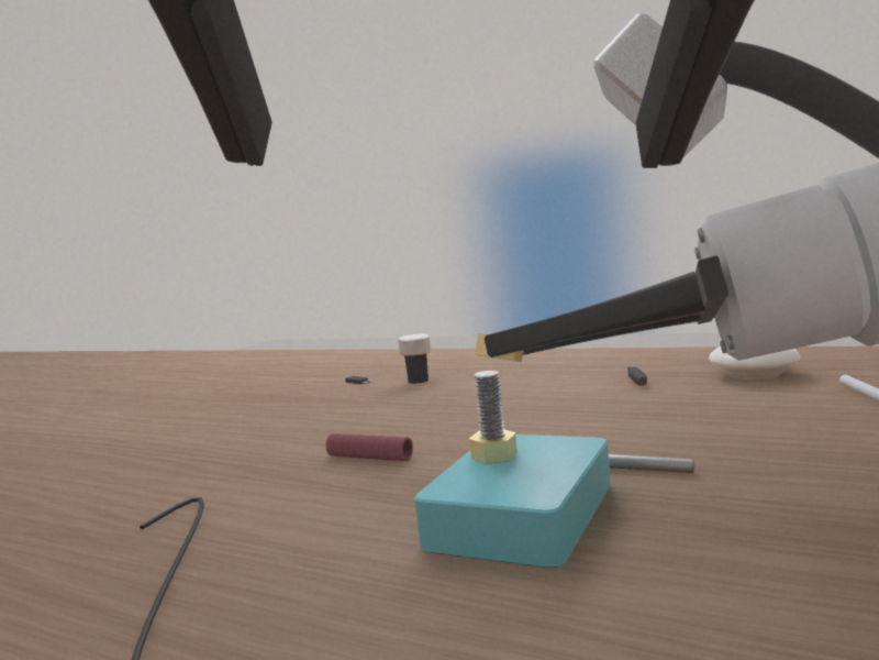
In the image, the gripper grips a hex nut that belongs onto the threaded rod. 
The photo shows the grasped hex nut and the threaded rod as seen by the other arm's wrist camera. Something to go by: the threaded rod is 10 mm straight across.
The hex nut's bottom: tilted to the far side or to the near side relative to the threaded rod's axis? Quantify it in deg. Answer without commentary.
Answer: Near side, 10.1 deg
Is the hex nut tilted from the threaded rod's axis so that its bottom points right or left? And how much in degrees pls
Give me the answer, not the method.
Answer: Left, 14.2 deg
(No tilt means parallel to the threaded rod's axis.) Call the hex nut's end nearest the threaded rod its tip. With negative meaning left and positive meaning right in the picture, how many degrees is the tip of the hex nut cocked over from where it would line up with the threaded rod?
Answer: -14.2°
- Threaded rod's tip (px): (486, 373)
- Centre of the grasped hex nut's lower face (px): (498, 358)
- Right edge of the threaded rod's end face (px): (498, 372)
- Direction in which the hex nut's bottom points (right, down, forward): [-0.15, 0.99, -0.02]
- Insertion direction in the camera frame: [0.10, 0.98, 0.14]
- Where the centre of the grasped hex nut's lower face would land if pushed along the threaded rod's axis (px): (499, 373)
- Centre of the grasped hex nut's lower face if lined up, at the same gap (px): (485, 359)
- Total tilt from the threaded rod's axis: 17.3 deg
